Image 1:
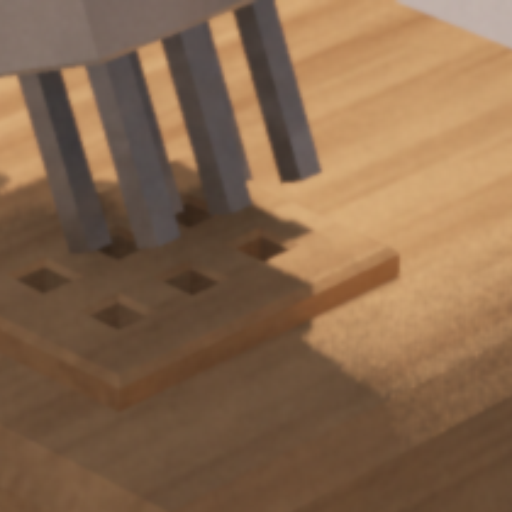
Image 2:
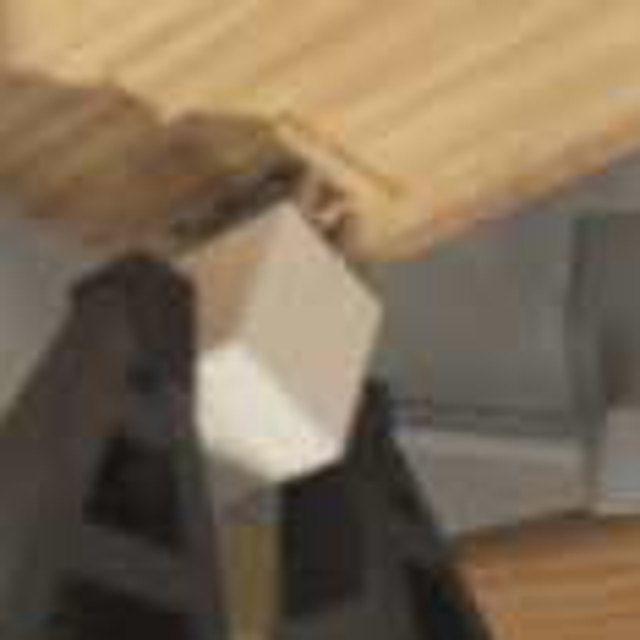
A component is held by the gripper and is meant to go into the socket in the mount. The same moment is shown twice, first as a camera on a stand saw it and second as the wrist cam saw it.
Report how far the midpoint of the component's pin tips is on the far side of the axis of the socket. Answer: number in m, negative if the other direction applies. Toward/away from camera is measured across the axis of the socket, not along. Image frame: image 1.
0.0022
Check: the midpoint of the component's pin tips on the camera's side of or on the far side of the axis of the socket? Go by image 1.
Far side
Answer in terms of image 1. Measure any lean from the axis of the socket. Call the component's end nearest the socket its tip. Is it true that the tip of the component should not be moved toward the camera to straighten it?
Yes
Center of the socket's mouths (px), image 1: (154, 259)
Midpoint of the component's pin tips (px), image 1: (196, 212)
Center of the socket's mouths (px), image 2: (252, 218)
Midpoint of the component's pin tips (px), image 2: (281, 219)
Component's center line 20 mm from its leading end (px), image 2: (217, 388)
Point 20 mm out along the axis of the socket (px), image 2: (262, 442)
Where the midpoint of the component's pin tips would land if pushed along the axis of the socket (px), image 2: (280, 203)
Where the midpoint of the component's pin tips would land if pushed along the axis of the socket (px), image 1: (196, 240)
